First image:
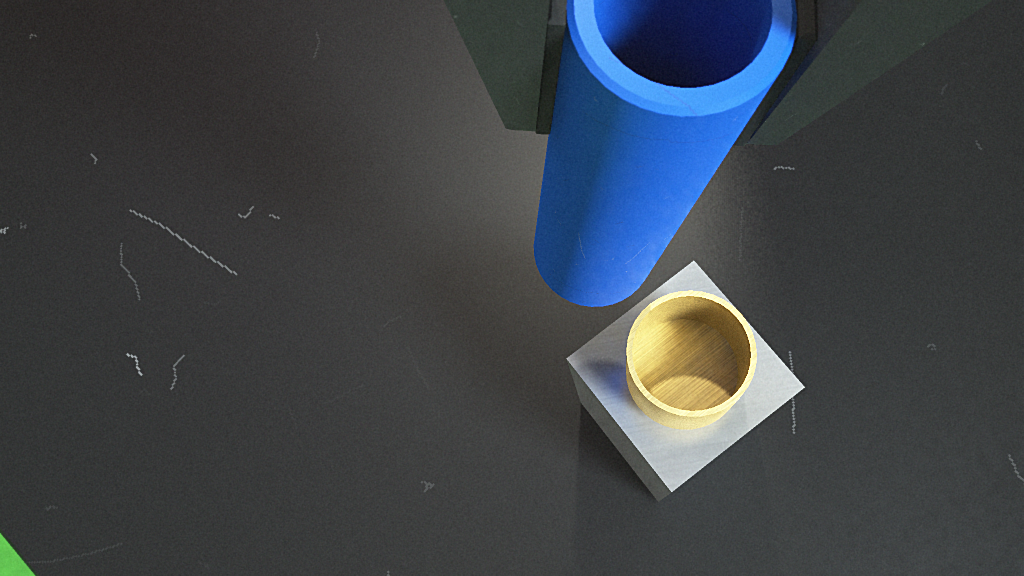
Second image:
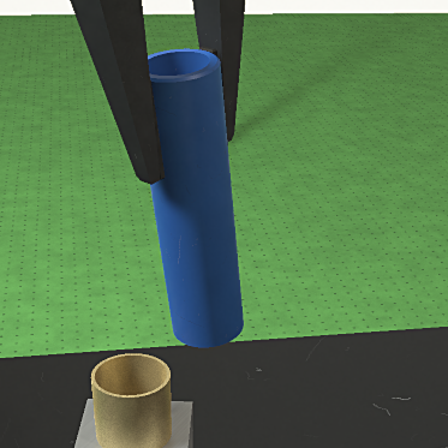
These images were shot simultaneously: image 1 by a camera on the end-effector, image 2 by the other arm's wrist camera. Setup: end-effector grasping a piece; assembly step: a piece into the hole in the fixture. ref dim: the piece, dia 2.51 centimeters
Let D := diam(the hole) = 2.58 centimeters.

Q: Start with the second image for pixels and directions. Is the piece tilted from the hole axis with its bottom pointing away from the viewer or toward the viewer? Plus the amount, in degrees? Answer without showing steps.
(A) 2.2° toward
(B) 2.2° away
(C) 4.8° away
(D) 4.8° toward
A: C
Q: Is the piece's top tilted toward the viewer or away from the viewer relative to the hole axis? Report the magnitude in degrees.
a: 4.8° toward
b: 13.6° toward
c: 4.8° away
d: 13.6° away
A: a
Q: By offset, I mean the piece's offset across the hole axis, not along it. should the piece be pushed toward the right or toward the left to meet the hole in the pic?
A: toward the left
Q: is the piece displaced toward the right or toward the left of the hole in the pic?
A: toward the right
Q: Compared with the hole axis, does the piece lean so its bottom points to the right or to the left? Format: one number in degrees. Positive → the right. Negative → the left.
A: 6.2
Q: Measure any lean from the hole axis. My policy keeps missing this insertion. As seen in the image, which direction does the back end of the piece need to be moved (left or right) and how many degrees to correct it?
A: Right, 6.2 degrees
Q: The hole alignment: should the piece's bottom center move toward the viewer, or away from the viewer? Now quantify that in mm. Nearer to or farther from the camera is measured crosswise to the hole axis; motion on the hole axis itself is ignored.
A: 2.4 mm toward
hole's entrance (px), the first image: (691, 352)
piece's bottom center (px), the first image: (593, 248)
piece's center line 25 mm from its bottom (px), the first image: (607, 209)
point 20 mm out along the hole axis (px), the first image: (698, 333)
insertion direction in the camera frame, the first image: [0.12, 0.26, 0.96]
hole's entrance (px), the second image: (130, 374)
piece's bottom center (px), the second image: (208, 325)
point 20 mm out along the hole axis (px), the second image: (128, 326)
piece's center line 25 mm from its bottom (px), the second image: (200, 265)
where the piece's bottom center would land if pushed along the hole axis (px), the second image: (208, 369)
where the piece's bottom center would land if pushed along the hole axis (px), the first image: (595, 272)
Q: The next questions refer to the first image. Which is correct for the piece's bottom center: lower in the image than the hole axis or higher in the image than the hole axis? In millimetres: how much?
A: 19.0 mm higher
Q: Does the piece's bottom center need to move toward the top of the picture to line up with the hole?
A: no
